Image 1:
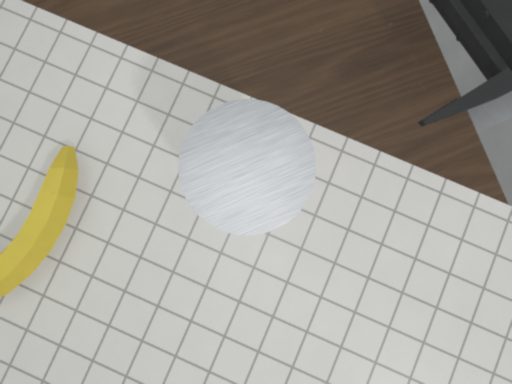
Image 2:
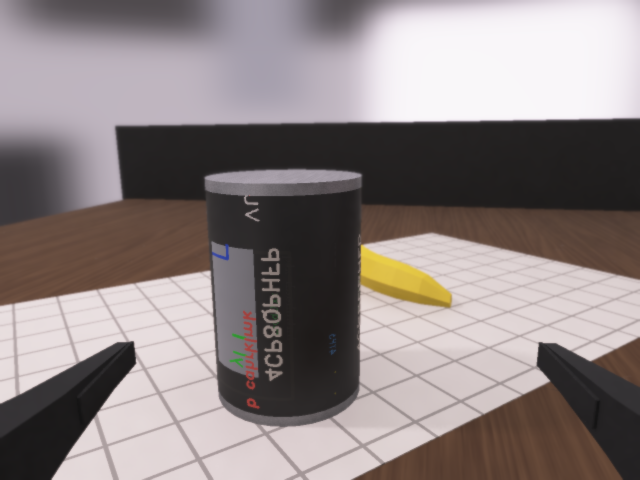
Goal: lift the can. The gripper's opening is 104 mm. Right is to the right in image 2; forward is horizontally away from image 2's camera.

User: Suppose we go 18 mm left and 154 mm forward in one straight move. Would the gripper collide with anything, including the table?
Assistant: Yes
